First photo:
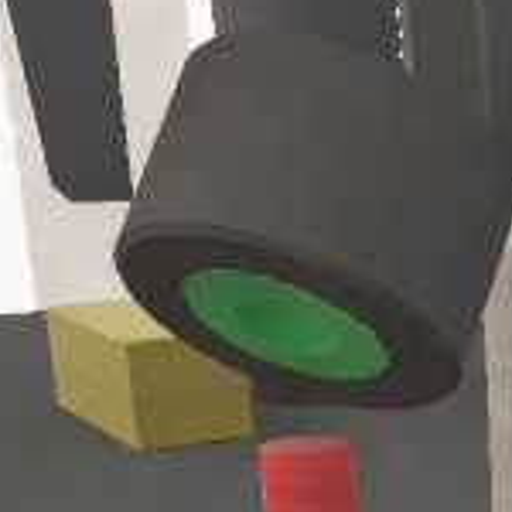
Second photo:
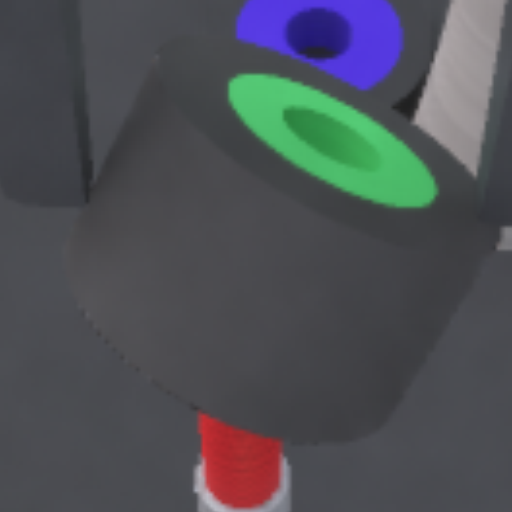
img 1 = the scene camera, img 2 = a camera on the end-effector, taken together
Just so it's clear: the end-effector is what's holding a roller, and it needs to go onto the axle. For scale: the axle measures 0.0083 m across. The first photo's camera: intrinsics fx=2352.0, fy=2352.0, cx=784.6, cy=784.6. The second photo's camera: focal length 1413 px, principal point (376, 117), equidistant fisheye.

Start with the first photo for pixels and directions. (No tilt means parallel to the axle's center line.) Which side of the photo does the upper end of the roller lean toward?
The right.
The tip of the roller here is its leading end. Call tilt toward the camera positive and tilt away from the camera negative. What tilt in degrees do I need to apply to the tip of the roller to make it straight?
-32.1°
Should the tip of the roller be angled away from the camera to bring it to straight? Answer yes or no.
yes
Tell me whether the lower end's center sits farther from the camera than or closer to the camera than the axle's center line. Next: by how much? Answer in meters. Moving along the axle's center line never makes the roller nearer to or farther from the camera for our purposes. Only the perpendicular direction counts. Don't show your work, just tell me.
Closer, 0.001 m
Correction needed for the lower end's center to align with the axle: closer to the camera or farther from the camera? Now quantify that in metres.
Farther, 0.001 m
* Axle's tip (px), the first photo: (304, 445)
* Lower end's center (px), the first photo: (286, 327)
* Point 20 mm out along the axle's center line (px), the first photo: (281, 221)
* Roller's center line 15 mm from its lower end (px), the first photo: (338, 182)
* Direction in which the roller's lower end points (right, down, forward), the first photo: [-0.26, 0.93, -0.26]
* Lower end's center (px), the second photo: (230, 325)
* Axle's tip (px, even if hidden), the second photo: (239, 369)
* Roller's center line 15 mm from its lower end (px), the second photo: (308, 183)
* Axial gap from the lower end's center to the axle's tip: 0.011 m
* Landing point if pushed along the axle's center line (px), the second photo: (231, 383)
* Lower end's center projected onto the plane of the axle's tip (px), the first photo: (298, 448)
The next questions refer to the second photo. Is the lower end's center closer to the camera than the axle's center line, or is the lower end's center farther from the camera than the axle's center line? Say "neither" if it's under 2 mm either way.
neither
